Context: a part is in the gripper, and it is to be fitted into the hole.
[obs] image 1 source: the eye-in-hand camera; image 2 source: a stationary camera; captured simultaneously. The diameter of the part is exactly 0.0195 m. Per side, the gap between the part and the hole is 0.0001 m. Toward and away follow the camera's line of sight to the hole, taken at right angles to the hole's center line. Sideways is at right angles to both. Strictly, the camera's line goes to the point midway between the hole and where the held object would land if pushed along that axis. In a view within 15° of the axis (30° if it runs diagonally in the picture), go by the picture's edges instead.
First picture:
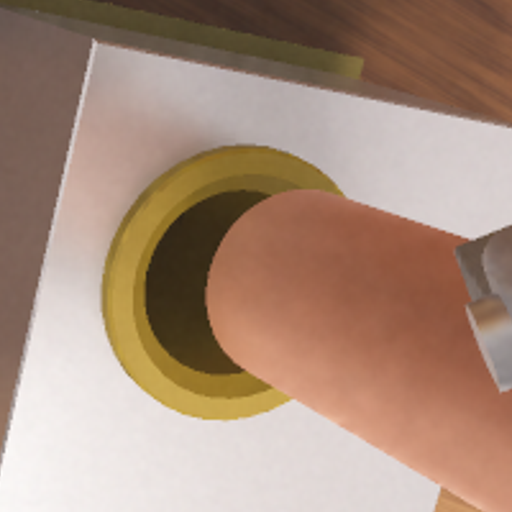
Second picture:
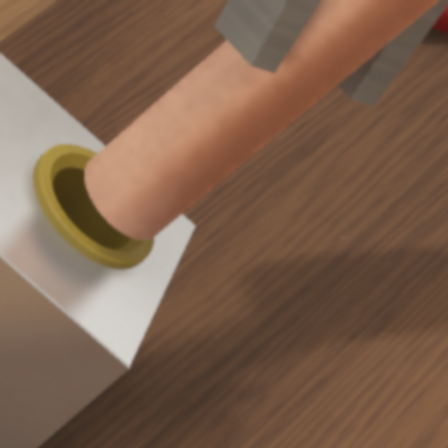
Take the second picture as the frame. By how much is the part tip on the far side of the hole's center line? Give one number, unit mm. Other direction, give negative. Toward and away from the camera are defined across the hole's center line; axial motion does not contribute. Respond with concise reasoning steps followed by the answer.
The second picture: tip at (123, 198), hole at (98, 202)
The first picture: tip at (296, 286), hole at (241, 288)
Let g be the gap along the axis, d the offset away from the second picture's camera, and s the offset downward in the second picture
s ≈ 2.7 mm
In the second picture it looks 4.0 mm out along the axis: 0.84 g + 0.54 d = 4.0
In the first picture it looks 4.6 mm out along the axis: 0.48 g - 0.87 d - 0.13 s = 4.6
Solving: g = 6.2 mm, d = -2.3 mm
So: -2.3
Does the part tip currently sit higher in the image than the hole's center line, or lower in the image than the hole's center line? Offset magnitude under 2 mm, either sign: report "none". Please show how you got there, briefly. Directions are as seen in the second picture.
Tip at (123, 198), hole at (98, 202)
Gap along the axis ≈ 6.2 mm
Pushed straight in, it lands at (103, 216)
Its miss has a component of 13.7 px toward the bottom of the picture
Scale that way ≈ 5.08 px/mm
Offset = 13.7 / 5.08 = 2.7 mm
So: Lower
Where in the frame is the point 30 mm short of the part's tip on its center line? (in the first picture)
(458, 360)
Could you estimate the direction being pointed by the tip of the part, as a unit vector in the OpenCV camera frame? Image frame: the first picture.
[-0.28, -0.28, 0.92]
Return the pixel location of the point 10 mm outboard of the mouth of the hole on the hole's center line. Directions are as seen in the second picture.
(130, 172)
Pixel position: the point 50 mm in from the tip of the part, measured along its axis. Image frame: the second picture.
(300, 46)
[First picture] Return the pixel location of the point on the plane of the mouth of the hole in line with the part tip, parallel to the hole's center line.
(269, 271)
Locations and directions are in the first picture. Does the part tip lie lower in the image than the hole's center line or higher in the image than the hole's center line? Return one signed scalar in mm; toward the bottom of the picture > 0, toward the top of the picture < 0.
-3.0
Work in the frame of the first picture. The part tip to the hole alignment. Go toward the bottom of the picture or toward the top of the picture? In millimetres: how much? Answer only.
Down, 3.0 mm
